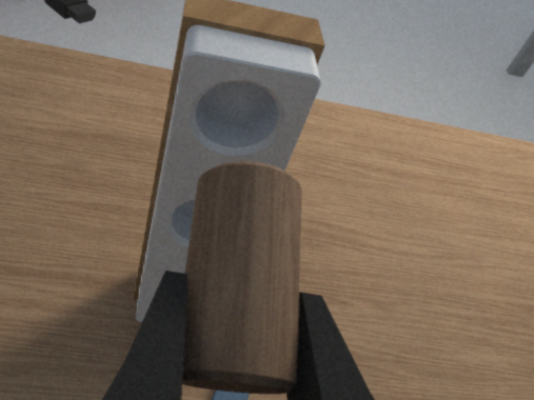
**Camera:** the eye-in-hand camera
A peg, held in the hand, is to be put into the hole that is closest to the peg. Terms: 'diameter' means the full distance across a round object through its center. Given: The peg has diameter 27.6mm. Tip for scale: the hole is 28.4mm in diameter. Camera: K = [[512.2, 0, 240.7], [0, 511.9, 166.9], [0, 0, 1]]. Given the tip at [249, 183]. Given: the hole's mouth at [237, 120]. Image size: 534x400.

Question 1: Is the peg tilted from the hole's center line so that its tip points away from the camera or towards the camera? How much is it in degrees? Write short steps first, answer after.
If it were straight, the peg would be seen about 45° from end-on
It's seen about 64° from end-on
Its rear end leans 64 - 45 = 19° away from the camera, so its tip points towards the camera
Answer: towards, 19°
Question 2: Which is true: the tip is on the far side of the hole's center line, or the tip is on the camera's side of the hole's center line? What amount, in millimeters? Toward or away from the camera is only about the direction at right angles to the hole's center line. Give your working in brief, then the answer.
Tip at [249, 183], hole at [237, 120]
Gap along the axis ≈ 40.9 mm
Pushed straight in, it lands at [245, 93]
Its miss has a component of 26.3 px towards the camera
Scale that way ≈ 2.44 px/mm
Offset = 26.3 / 2.44 = 10.8 mm
Answer: camera's side, 10.8 mm
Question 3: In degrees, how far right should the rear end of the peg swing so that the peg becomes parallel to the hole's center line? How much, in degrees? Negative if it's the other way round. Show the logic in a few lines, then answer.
Tip at [249, 183]
30 mm back along its center line: [240, 296]
If it were straight, that would be at [254, 279]
The difference has a component of 14.5 px left
At about 4.35 px/mm, that's 14.5 / 4.35 = 3.3 mm
Its rear end leans asin(3.3 / 30) = 6° that way, so its tip points right
Answer: +6
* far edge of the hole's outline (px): [238, 151]
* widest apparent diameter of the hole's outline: 84 px
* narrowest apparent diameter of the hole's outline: 66 px
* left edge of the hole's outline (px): [195, 121]
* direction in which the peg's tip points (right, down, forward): [0.08, -0.88, 0.47]
